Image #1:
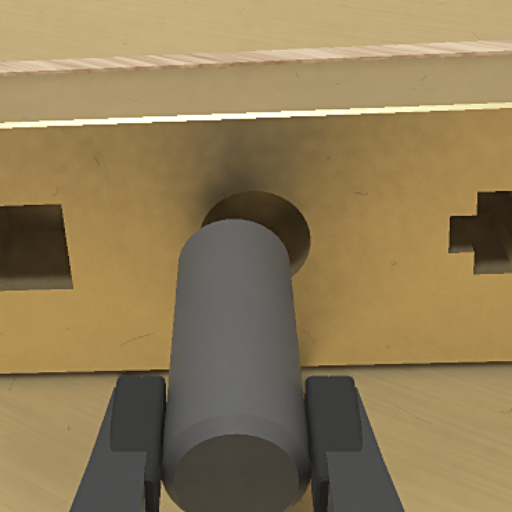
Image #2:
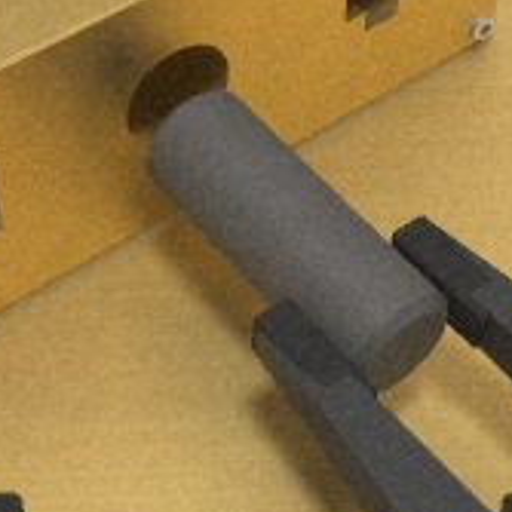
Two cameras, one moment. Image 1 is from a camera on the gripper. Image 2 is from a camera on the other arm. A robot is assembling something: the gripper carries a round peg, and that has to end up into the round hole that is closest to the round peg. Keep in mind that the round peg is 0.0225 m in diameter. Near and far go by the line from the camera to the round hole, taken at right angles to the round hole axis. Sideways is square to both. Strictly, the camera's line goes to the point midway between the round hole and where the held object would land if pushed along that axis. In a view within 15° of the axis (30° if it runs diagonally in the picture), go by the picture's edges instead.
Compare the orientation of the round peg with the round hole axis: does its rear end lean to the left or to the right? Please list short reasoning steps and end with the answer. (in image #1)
Tip at (233, 262)
50 mm back along its center line: (235, 432)
If it were straight, that would be at (223, 423)
The difference has a component of 12.5 px to the right
At about 6.39 px/mm, that's 12.5 / 6.39 = 2.0 mm
Its rear end leans asin(2.0 / 50) = 2° that way, so its tip points to the left
So: Right
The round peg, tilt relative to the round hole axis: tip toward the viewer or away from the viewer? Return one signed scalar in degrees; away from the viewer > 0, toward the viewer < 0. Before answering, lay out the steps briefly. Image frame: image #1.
If it were straight, the round peg would be seen about 30° from end-on
It's seen about 32° from end-on
Its rear end leans 32 - 30 = 2° away from the viewer, so its tip points toward the viewer
So: -2
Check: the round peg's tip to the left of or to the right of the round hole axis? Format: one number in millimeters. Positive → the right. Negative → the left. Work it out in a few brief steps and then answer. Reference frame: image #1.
Tip at (233, 262), round hole at (254, 241)
Gap along the axis ≈ 9.2 mm
Pushed straight in, it lands at (235, 240)
Its miss has a component of 19.4 px to the left
Scale that way ≈ 4.74 px/mm
Offset = 19.4 / 4.74 = 4.1 mm
So: -4.1
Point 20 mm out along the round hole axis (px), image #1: (253, 291)
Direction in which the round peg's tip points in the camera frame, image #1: [0.00, -0.46, 0.89]
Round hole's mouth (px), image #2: (178, 96)
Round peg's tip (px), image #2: (188, 133)
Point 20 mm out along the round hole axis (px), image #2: (239, 159)
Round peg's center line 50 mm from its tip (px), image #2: (363, 310)
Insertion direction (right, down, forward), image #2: [-0.59, -0.62, 0.52]
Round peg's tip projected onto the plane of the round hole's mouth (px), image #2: (160, 104)
